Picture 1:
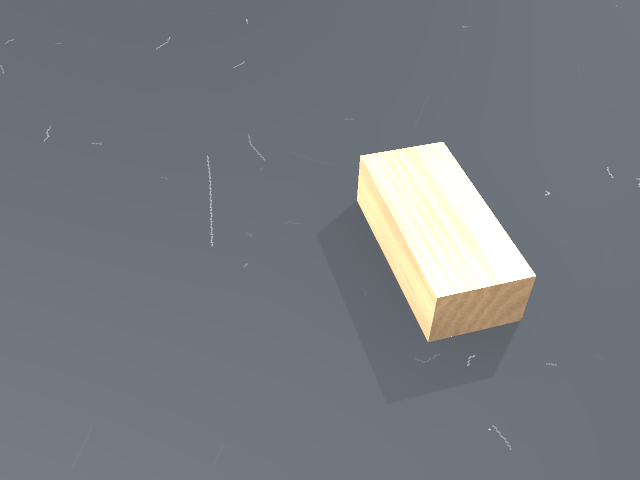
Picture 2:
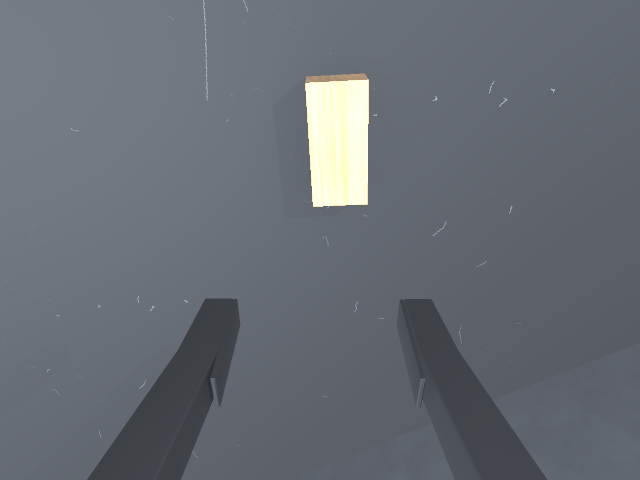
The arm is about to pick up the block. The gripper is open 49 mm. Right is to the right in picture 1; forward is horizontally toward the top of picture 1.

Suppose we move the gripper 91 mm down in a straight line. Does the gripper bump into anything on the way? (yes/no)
no
